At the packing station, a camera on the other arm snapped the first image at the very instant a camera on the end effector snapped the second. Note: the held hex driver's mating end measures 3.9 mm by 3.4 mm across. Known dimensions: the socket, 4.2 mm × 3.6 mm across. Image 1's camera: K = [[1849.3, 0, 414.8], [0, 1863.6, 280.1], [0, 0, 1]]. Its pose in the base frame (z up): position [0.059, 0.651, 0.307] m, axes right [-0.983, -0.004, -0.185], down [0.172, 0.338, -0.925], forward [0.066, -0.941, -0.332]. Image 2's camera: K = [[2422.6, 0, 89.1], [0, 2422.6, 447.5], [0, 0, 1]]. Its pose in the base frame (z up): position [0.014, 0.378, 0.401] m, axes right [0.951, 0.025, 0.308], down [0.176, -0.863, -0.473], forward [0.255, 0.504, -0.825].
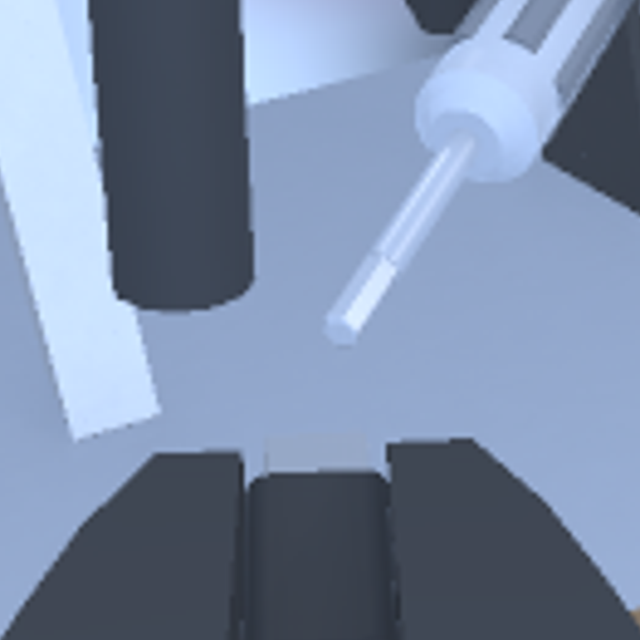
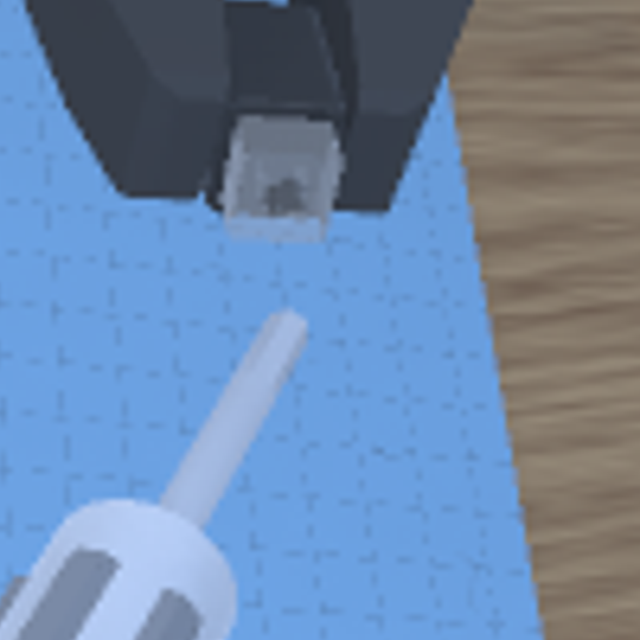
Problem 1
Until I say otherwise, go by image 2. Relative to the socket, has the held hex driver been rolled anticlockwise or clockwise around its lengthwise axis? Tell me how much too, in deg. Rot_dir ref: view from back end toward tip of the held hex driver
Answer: Can't tell exactly from this view: probably between 14 degrees clockwise and 20 degrees anticlockwise. A closer look or another angle would help.
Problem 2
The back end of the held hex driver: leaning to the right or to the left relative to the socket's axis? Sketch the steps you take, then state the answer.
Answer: Tip at (289,327)
30 mm back along its center line: (168,536)
If it were straight, that would be at (347,577)
The difference has a component of 163.4 px to the left
At about 13.59 px/mm, that's 163.4 / 13.59 = 12.0 mm
Its back end leans asin(12.0 / 30) = 24° that way, so its tip points to the right
Answer: Left
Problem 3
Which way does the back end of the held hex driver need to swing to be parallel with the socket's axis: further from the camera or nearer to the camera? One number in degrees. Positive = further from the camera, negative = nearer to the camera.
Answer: 11
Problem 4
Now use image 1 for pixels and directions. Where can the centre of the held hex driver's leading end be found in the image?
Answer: (339,333)
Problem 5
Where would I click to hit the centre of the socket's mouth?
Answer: (317,473)
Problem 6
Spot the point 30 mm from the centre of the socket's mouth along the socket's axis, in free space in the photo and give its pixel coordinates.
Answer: (312,256)
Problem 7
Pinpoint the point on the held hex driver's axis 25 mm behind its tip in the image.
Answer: (438,183)
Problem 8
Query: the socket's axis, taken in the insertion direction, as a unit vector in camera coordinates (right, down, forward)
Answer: [0.06, 0.63, -0.77]
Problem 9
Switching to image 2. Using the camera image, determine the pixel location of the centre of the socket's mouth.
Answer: (285,198)
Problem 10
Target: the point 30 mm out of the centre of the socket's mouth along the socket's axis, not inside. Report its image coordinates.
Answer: (339,414)
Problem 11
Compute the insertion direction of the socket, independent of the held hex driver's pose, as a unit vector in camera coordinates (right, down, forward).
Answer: [-0.08, -0.65, 0.75]
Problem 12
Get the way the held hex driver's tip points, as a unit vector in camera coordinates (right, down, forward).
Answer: [0.36, -0.55, 0.75]
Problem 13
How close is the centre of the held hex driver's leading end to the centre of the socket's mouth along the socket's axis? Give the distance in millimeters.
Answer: 18.5 mm
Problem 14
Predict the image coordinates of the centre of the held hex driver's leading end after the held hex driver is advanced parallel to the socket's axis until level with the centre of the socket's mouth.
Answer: (259,199)
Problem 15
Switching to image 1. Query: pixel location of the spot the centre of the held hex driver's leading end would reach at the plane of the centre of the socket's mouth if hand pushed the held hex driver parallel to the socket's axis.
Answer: (345,474)
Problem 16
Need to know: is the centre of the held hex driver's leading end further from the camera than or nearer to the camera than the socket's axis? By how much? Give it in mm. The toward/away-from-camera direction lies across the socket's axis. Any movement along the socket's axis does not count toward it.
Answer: 0.3 mm further
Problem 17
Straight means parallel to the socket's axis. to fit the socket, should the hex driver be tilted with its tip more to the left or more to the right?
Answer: right
